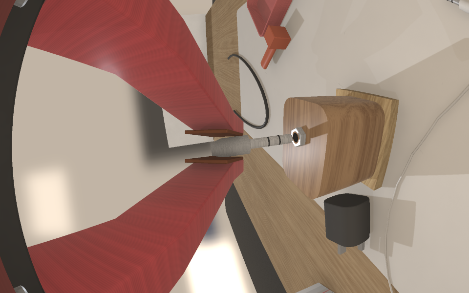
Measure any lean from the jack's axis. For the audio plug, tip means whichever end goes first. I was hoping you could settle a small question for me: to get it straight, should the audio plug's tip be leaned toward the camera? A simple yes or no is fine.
No

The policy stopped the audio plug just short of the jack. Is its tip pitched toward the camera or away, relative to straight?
Its tip is pitched toward the camera.

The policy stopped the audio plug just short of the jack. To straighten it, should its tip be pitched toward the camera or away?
Its tip should be pitched away from the camera.
